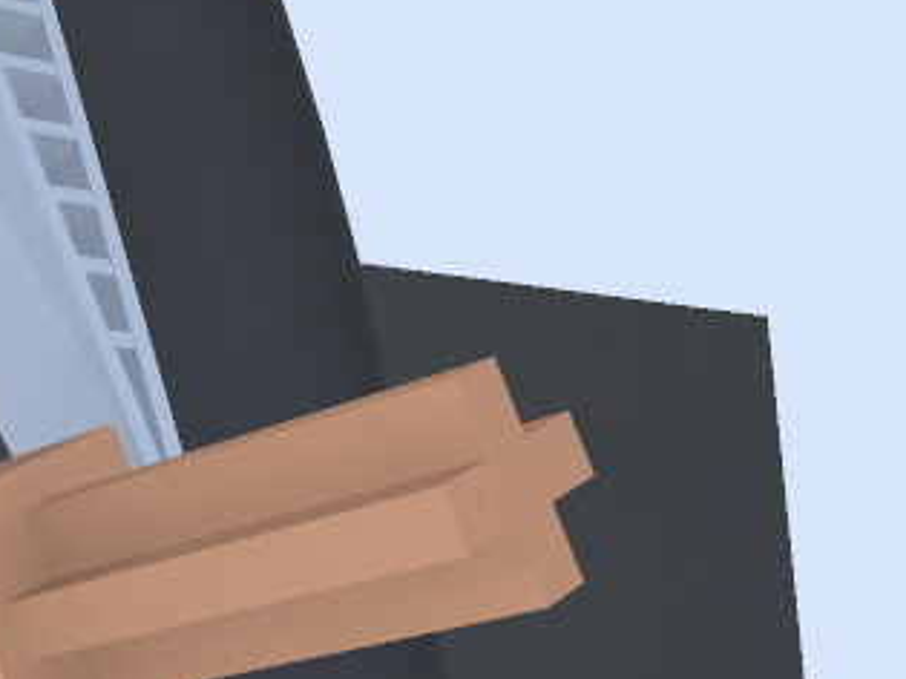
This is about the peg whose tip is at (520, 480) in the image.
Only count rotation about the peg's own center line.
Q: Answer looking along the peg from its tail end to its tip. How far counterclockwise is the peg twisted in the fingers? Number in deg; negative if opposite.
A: -21
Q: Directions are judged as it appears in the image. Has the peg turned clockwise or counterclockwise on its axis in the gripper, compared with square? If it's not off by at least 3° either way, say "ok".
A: Counterclockwise
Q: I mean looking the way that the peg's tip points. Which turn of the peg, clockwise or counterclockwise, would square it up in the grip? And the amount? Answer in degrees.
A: Counterclockwise, 21°
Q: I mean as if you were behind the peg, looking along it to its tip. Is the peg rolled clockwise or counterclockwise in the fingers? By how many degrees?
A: Clockwise, 21°
